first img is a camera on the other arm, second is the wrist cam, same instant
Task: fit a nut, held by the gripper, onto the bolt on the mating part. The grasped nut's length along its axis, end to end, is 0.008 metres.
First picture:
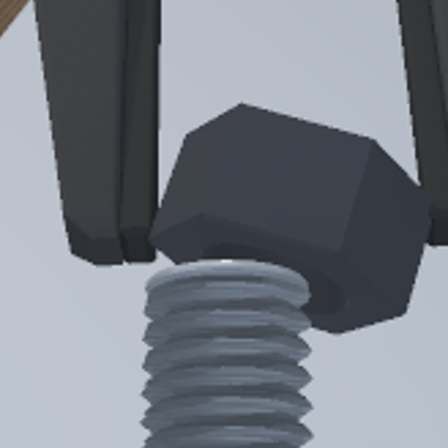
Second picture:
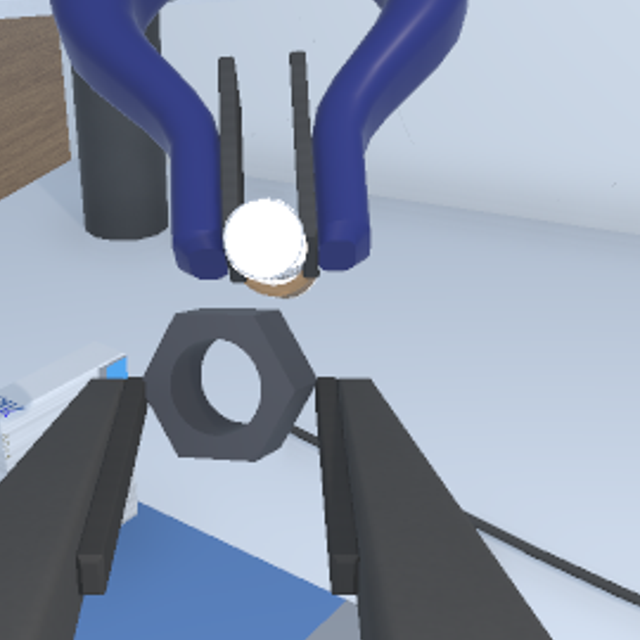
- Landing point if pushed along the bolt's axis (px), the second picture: (245, 374)
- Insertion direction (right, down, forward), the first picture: [0.00, 0.88, -0.47]
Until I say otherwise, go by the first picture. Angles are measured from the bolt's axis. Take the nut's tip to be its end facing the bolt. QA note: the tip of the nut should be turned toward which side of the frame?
Right
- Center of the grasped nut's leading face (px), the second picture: (243, 377)
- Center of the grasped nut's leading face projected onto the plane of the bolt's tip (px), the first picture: (274, 348)
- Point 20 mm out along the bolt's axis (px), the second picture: (254, 227)
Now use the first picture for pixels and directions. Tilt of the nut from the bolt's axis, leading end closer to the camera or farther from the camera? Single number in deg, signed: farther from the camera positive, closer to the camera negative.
-4
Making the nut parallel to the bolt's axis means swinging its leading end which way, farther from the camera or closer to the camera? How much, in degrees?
Farther, 4°
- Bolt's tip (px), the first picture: (226, 282)
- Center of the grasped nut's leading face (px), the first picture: (273, 279)
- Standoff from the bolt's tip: 4.7 mm
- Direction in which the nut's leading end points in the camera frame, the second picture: [0.34, -0.13, 0.93]
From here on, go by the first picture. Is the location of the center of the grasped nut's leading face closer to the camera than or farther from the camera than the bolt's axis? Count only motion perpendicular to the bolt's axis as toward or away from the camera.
Farther
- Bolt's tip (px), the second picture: (263, 238)
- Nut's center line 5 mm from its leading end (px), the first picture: (294, 213)
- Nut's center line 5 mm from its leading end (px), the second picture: (227, 383)
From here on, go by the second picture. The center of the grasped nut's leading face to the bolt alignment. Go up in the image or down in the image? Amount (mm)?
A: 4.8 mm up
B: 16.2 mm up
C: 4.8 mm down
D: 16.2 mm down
B
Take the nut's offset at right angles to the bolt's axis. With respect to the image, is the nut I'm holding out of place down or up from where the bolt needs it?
down
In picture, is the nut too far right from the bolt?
No
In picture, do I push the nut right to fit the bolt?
Yes
